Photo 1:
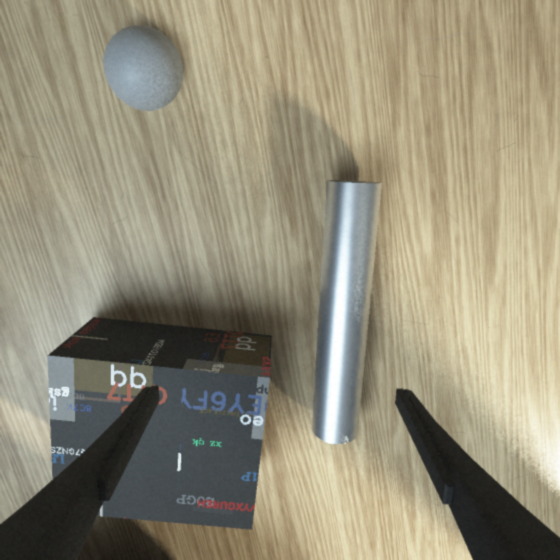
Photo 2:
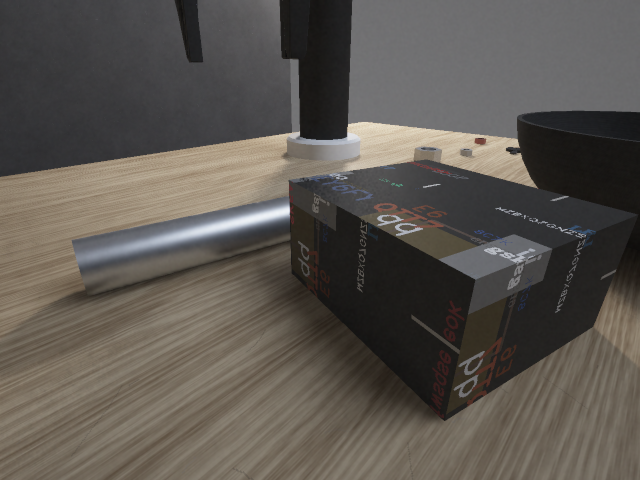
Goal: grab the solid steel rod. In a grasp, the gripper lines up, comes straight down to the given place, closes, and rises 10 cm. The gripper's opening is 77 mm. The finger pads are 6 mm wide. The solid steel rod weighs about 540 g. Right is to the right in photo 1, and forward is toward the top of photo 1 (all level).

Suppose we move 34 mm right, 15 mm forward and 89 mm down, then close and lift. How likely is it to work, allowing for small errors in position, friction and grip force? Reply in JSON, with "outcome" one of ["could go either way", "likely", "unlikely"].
{"outcome": "likely"}
